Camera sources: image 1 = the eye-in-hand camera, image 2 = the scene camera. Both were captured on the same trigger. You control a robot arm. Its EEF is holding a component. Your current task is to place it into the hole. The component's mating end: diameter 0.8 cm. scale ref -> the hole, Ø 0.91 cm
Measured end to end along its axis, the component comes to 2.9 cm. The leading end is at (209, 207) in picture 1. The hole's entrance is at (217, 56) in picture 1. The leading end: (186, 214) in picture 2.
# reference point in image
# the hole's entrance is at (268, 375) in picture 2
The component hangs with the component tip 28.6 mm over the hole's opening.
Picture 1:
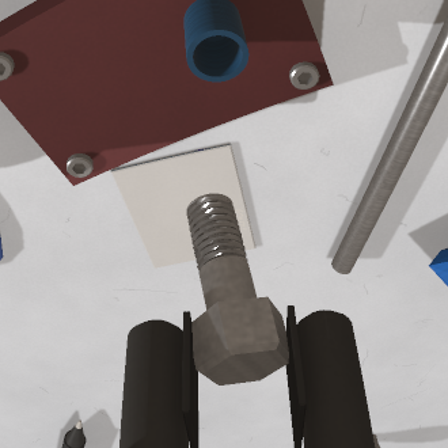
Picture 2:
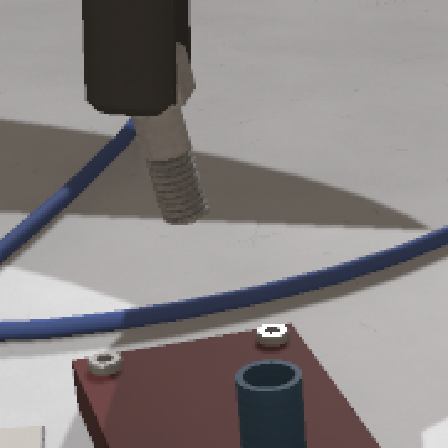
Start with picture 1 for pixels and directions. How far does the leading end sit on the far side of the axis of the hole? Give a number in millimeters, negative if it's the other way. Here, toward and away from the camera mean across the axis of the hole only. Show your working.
Picture 1: leading end at (209, 207), hole at (217, 56)
Picture 2: leading end at (186, 214), hole at (268, 375)
Let g be the gap along the axis, d the offset away from picture 1's camera, and s the offset to the right in picture 1
s ≈ -4.5 mm
In picture 1 it looks 24.2 mm out along the axis: 0.49 g + 0.87 d + 0.03 s = 24.2
In picture 2 it looks 27.7 mm out along the axis: 0.88 g + 0.03 d - 0.47 s = 27.7
Solving: g = 28.7 mm, d = 11.8 mm
=> +11.8
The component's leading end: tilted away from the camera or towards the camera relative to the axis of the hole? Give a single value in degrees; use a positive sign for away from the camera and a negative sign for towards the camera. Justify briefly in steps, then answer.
If it were straight, the component would be seen about 44° from end-on
It's seen about 53° from end-on
Its rear end leans 53 - 44 = 9° away from the camera, so its leading end points towards the camera
=> -9
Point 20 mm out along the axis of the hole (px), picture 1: (226, 116)
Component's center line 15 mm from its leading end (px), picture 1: (227, 284)
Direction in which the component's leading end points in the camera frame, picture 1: [-0.19, -0.91, 0.37]
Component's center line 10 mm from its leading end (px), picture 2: (170, 161)
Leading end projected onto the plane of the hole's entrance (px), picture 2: (201, 365)
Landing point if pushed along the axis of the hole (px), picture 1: (200, 109)
